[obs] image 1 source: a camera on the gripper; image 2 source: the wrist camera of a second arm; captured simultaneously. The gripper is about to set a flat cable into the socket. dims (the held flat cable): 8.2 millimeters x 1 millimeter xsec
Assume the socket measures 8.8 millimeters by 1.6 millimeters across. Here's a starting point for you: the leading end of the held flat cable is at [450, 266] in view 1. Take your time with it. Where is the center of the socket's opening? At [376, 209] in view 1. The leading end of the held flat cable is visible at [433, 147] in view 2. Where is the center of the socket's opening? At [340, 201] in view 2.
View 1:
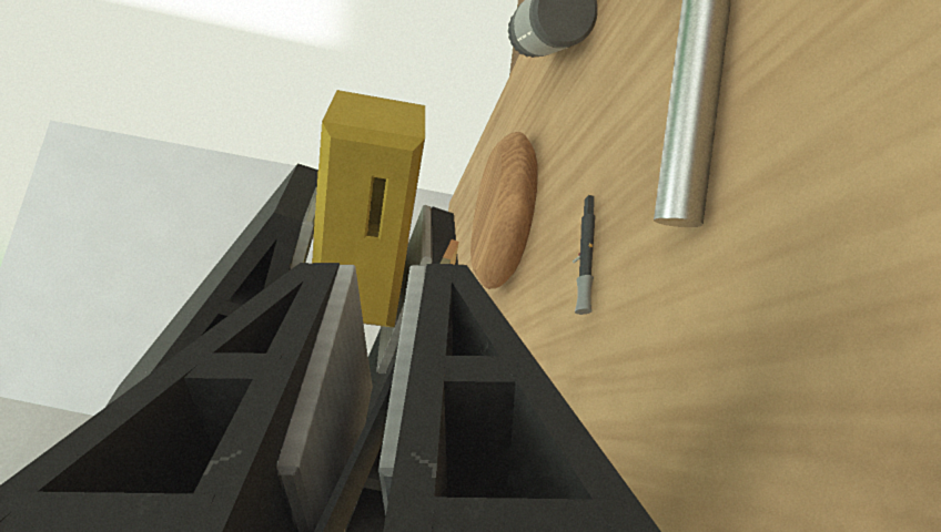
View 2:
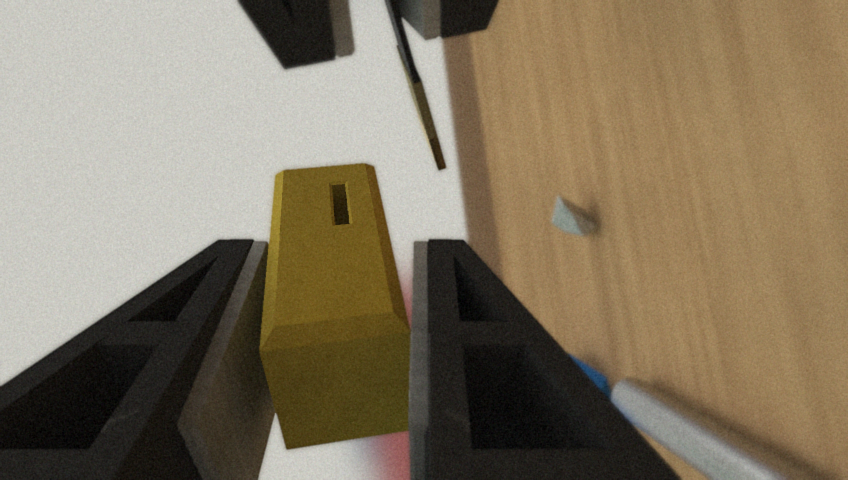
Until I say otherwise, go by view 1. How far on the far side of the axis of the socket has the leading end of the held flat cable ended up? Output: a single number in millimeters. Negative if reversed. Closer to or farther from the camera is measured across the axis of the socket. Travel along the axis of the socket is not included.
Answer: 3.9
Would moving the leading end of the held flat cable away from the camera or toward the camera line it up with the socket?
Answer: toward
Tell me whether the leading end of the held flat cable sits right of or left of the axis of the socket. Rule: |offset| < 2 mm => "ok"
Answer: right
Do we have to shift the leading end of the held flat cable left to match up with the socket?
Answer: yes
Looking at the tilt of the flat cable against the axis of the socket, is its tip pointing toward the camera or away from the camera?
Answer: toward
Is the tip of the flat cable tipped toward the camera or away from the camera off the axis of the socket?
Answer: toward
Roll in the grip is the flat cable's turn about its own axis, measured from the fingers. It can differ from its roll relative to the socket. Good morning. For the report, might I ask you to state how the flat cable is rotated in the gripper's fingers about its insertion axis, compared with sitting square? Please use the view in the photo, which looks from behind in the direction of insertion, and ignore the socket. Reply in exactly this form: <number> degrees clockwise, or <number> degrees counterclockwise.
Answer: 10 degrees clockwise
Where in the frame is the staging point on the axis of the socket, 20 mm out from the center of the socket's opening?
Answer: [362, 293]
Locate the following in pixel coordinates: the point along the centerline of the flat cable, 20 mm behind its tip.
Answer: [399, 378]
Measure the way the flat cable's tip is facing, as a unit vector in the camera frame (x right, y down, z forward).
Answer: [0.23, -0.57, 0.79]
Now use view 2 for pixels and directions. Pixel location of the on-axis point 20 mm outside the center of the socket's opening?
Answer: [319, 19]
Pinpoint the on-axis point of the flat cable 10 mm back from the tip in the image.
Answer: [408, 62]
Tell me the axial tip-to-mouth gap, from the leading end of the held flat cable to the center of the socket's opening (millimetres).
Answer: 7.3 mm
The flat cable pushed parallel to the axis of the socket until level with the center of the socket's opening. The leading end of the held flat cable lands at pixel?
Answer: [433, 206]
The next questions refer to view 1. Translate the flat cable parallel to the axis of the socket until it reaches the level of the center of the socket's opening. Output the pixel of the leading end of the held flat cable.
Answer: [448, 238]
